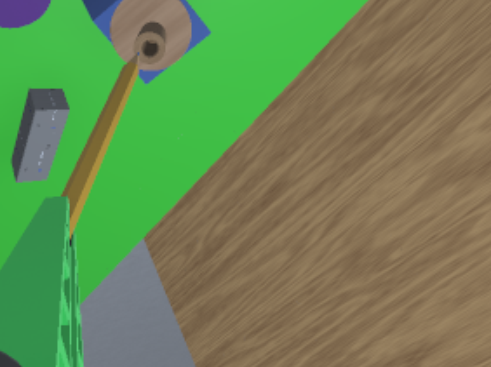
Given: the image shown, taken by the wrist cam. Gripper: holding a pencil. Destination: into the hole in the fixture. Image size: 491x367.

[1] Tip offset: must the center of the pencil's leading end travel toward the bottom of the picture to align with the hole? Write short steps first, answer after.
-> Leading end at (138, 52), hole at (149, 48)
Gap along the axis ≈ 2.8 mm
Pushed straight in, it lands at (138, 51)
Its miss has a component of 3.4 px toward the bottom of the picture
Scale that way ≈ 2.08 px/mm
Offset = 3.4 / 2.08 = 1.6 mm
So: No

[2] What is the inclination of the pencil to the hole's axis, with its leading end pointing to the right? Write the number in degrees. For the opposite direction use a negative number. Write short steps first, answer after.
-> Leading end at (138, 52)
50 mm back along its center line: (111, 114)
If it were straight, that would be at (129, 75)
The difference has a component of 19.6 px to the left
At about 2.69 px/mm, that's 19.6 / 2.69 = 7.3 mm
Its rear end leans asin(7.3 / 50) = 8° that way, so its leading end points to the right
So: 8

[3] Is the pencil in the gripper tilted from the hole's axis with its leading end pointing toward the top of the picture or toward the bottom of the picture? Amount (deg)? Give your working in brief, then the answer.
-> Leading end at (138, 52)
50 mm back along its center line: (111, 114)
If it were straight, that would be at (129, 75)
The difference has a component of 41.1 px toward the bottom of the picture
At about 2.61 px/mm, that's 41.1 / 2.61 = 15.7 mm
Its rear end leans asin(15.7 / 50) = 18° that way, so its leading end points toward the top of the picture
So: Up, 18°

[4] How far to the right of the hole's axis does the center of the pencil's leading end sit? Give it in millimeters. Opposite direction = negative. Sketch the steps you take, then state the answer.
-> Leading end at (138, 52), hole at (149, 48)
Gap along the axis ≈ 2.8 mm
Pushed straight in, it lands at (138, 51)
Its miss has a component of 10.5 px to the left
Scale that way ≈ 2.1 px/mm
Offset = 10.5 / 2.1 = 5.0 mm
So: -5.0

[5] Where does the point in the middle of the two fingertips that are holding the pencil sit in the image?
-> (60, 215)
